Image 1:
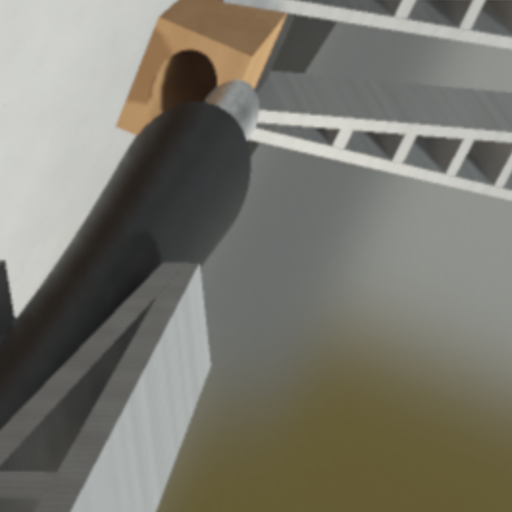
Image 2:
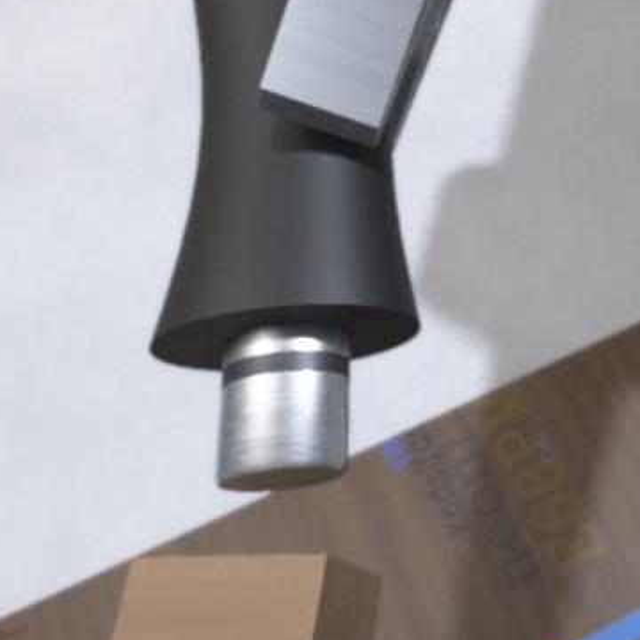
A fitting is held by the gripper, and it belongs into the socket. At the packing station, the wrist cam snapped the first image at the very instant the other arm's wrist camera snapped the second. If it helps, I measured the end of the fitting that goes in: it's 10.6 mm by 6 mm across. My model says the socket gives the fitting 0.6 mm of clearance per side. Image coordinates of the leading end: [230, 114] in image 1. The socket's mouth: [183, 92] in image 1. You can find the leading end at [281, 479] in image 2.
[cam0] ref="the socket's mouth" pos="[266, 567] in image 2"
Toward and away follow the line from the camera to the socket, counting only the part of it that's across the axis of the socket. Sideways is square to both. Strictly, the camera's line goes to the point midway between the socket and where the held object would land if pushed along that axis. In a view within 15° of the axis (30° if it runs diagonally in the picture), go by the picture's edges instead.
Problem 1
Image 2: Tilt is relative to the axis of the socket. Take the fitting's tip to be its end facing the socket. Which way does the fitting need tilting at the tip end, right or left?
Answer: Left
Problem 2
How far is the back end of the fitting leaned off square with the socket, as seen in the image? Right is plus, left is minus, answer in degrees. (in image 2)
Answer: -7°
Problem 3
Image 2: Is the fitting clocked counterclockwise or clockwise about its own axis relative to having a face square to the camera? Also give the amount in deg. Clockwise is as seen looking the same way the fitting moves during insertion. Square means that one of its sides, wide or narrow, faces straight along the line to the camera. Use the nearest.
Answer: Clockwise, 29°
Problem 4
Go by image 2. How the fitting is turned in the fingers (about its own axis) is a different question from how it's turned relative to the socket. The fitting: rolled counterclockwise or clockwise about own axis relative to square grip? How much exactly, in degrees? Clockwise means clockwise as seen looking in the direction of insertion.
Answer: Clockwise, 29°
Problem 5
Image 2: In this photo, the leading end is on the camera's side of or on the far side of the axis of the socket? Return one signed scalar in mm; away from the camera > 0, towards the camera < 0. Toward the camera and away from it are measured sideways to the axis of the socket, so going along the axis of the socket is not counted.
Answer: -7.5
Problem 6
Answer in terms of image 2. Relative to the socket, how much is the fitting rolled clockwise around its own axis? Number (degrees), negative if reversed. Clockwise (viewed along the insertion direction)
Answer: 2
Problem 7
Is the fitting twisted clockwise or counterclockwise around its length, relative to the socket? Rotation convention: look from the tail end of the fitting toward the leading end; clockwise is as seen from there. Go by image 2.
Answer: Clockwise
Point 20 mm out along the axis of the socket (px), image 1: [102, 183]
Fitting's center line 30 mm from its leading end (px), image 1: [91, 321]
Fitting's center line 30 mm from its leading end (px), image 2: [296, 177]
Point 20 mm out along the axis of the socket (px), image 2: [307, 358]
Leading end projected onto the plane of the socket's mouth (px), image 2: [267, 552]
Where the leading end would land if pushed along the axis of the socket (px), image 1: [248, 90]
